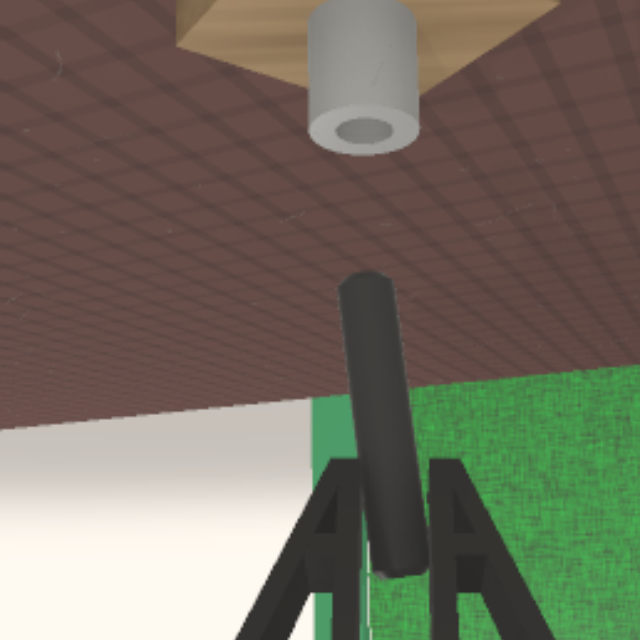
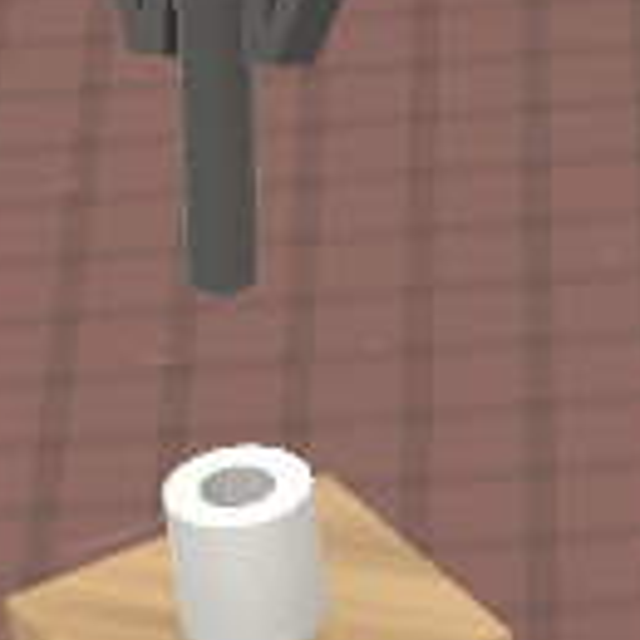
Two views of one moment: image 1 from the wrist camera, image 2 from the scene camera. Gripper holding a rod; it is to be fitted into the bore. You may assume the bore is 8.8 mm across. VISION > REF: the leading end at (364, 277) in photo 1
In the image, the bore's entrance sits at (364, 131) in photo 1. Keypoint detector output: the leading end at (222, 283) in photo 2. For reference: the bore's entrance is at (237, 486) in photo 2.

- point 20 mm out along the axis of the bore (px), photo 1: (367, 258)
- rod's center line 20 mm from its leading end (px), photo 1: (382, 415)
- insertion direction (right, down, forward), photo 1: [-0.03, -0.98, 0.17]
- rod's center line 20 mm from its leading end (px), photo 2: (218, 127)
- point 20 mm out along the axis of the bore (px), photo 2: (216, 333)
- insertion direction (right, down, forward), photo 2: [0.09, 0.84, 0.54]
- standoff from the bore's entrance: 24.0 mm
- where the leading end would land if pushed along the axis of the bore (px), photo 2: (247, 467)
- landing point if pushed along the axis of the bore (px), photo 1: (360, 119)
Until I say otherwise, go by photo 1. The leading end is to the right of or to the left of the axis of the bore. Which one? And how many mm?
left, 0.5 mm
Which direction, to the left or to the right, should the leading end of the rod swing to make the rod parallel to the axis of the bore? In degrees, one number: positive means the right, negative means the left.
6
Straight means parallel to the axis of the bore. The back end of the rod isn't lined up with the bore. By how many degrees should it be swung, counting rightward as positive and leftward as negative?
-6°
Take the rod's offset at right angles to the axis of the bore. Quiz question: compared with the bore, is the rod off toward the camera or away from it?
Toward it
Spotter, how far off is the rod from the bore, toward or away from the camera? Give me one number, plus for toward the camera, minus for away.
+3.8 mm
